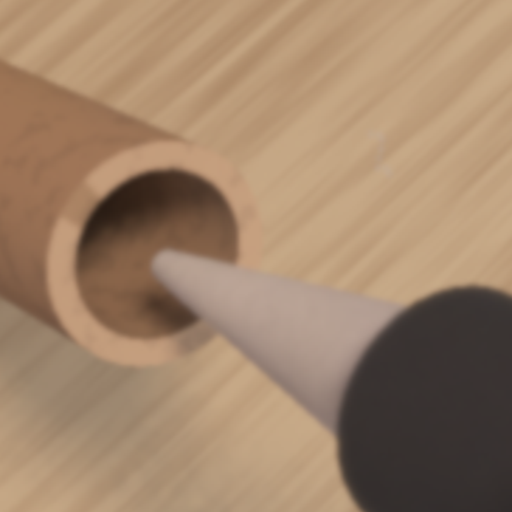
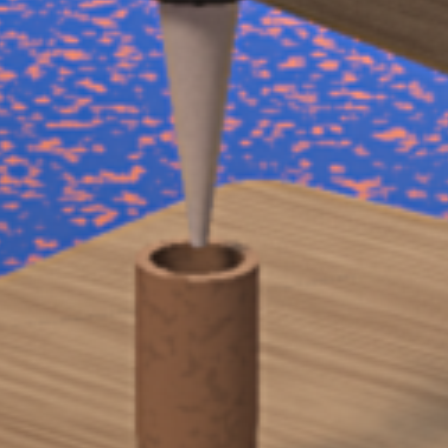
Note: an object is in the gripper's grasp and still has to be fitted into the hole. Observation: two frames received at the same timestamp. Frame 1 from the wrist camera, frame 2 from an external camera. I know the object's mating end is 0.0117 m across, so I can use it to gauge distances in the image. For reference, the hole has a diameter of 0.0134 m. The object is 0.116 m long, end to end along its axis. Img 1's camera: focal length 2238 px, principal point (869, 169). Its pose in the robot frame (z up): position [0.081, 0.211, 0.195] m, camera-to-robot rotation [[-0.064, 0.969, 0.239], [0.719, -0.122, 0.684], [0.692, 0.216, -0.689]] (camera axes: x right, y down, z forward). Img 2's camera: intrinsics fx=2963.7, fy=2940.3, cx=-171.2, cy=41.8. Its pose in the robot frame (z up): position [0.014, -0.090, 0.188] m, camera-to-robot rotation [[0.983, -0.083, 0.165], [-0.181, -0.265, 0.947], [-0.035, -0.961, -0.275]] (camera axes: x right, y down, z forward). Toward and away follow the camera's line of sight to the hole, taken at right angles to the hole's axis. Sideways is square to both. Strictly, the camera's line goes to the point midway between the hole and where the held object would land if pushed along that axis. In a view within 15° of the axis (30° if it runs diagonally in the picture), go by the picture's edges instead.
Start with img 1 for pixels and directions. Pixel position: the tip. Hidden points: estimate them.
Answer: (166, 265)

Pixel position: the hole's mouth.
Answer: (158, 254)

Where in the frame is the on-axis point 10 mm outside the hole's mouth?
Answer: (224, 287)

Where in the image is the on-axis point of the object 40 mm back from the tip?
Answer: (470, 422)

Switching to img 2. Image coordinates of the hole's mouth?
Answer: (196, 258)

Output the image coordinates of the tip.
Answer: (199, 243)

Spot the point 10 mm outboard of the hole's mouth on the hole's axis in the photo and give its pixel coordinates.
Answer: (196, 191)

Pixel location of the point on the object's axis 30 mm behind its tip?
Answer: (198, 40)

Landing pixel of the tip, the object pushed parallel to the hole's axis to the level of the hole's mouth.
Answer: (199, 259)

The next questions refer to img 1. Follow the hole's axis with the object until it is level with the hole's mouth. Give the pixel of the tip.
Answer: (151, 257)

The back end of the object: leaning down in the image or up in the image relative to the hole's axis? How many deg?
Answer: 0.0°

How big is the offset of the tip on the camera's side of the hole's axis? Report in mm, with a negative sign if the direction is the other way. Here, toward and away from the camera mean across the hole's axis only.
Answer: 0

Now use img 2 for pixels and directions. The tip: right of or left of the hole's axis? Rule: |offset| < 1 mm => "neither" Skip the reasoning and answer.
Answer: neither
